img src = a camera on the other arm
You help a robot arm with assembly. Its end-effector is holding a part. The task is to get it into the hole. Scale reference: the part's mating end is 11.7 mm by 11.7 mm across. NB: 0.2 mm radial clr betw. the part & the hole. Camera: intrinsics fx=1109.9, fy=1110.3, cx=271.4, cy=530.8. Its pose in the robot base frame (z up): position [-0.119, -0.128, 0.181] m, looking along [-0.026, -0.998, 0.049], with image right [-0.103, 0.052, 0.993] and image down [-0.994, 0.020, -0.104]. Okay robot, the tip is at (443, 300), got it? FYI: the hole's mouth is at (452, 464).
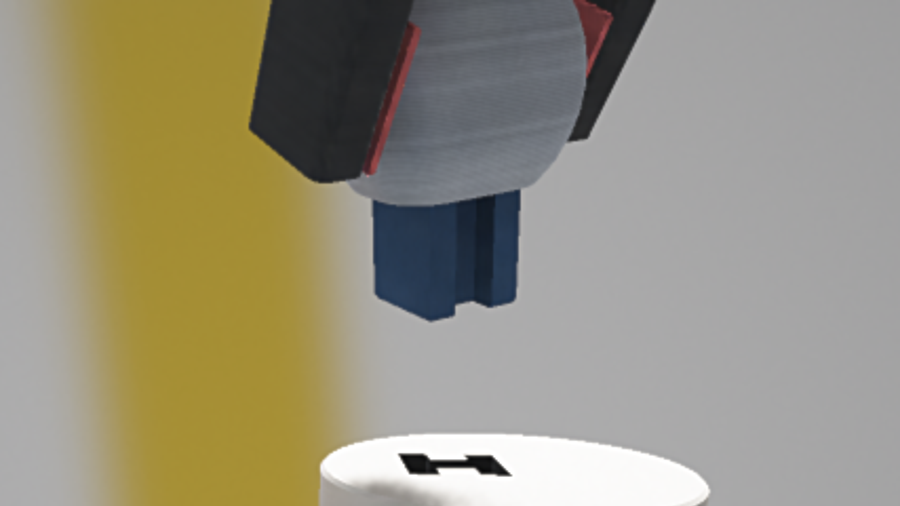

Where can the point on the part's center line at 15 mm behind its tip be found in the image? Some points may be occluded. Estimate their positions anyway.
(445, 167)
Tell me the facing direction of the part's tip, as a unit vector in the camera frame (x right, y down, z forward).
[0.07, 0.87, 0.48]
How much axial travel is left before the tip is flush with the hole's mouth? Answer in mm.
20 mm
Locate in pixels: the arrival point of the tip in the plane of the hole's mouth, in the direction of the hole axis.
(434, 465)
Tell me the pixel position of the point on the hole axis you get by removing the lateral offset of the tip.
(462, 300)
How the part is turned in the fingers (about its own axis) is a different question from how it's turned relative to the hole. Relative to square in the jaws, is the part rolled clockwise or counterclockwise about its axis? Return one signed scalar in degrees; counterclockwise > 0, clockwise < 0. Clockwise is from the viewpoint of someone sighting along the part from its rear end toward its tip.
-13.7
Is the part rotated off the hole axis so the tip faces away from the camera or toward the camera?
away
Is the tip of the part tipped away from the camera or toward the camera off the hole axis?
away
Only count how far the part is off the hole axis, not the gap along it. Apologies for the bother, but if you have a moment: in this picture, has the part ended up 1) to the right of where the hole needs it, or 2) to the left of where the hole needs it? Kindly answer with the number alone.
2
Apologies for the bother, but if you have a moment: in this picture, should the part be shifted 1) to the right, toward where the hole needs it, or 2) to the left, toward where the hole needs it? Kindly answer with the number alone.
1
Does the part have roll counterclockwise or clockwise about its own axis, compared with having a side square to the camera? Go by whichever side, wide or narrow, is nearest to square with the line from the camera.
counterclockwise
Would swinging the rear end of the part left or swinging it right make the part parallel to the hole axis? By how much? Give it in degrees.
2.5° right
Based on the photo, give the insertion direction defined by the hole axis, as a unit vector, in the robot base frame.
[-0.96, -0.25, -0.10]
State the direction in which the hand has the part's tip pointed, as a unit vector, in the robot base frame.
[-0.89, -0.46, 0.00]
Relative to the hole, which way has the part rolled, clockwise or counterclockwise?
counterclockwise
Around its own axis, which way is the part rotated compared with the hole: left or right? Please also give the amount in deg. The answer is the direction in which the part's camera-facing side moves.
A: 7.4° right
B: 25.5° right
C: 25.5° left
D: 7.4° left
B
